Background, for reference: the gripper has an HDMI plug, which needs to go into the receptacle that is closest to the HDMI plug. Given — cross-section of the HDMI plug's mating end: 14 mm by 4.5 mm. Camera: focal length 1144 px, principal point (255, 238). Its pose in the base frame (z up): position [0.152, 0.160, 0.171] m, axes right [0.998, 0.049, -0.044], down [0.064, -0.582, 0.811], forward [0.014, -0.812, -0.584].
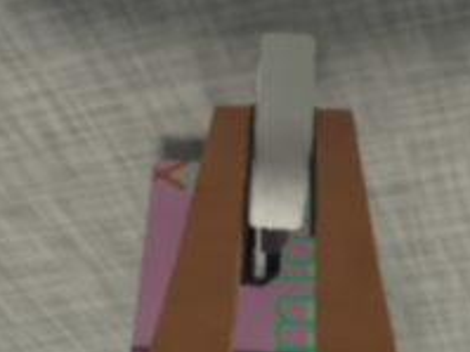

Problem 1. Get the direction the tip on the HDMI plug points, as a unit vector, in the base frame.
[0.01, -1.00, 0.00]
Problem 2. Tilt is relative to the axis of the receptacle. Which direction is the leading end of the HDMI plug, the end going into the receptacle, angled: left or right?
left
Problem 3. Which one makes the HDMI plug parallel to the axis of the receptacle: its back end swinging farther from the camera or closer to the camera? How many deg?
0°
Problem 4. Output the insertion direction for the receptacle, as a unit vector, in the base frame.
[0.04, -1.00, 0.00]
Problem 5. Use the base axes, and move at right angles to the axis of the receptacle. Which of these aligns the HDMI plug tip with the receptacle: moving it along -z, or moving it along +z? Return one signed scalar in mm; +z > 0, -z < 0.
0.7
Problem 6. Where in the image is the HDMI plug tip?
(274, 219)
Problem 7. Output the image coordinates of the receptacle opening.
(260, 245)
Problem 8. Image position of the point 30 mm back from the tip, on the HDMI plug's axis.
(285, 95)
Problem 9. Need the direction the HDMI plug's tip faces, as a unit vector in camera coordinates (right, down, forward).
[-0.04, 0.58, 0.81]
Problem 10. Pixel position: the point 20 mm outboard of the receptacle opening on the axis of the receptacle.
(262, 171)
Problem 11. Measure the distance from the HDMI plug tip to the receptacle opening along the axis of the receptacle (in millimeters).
6.7 mm
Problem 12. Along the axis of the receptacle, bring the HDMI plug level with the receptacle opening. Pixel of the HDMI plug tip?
(273, 243)
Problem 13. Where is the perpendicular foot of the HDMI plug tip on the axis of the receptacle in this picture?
(261, 222)
